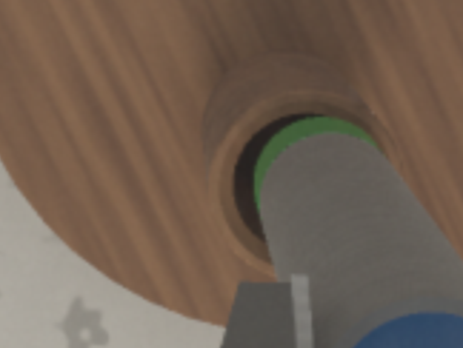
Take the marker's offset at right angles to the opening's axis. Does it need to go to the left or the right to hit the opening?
left
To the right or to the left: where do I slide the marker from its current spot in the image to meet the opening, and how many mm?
To the left, 1.3 mm
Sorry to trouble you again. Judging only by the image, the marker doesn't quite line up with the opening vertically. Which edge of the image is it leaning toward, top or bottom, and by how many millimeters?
Top, 2.1 mm
